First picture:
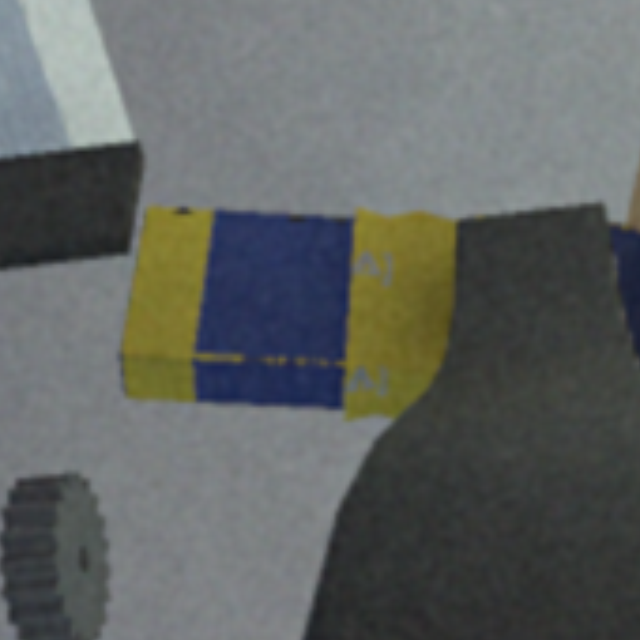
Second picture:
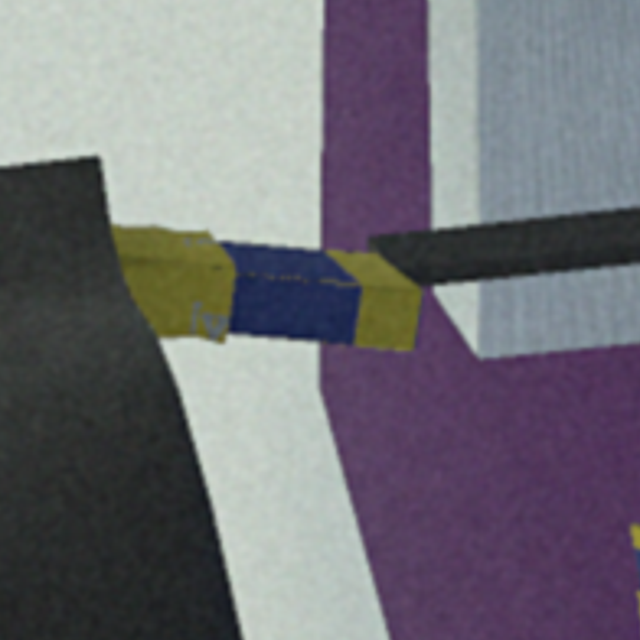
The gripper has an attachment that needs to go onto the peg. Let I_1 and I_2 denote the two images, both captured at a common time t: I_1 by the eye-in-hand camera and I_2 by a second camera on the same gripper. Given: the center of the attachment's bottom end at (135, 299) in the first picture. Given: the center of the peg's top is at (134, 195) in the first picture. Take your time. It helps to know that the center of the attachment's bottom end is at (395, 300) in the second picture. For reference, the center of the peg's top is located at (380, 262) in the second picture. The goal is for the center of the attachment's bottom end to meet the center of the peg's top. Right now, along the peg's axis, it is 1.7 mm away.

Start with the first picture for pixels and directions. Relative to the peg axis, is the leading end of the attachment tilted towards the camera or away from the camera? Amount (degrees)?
towards, 7 degrees
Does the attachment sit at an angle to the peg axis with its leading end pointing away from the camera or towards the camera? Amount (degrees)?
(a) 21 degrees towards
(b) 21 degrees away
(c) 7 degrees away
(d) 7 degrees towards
d
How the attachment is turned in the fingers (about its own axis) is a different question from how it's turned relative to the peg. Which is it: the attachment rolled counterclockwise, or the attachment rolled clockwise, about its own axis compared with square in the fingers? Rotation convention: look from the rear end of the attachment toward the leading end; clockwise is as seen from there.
counterclockwise
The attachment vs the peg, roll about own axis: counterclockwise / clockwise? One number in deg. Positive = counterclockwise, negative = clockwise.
4
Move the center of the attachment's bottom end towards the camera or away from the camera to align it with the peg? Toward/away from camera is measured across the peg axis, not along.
away
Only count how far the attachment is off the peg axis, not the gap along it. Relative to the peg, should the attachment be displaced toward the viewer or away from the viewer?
Away from the viewer
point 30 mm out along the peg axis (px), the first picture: (425, 159)
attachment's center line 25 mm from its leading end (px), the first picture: (396, 314)
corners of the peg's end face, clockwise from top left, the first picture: (139, 139), (145, 158), (129, 255), (122, 235)
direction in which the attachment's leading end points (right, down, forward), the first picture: [-1.00, -0.05, -0.07]
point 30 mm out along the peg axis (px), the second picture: (137, 288)
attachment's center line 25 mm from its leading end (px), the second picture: (175, 280)
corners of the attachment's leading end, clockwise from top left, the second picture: (377, 253), (425, 290), (415, 352), (369, 308)
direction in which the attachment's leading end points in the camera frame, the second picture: [1.00, 0.09, 0.01]
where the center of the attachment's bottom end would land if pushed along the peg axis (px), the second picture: (410, 298)
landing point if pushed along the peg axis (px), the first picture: (117, 302)
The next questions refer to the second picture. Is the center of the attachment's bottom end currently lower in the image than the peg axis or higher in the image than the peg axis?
lower
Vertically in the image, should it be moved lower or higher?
Higher
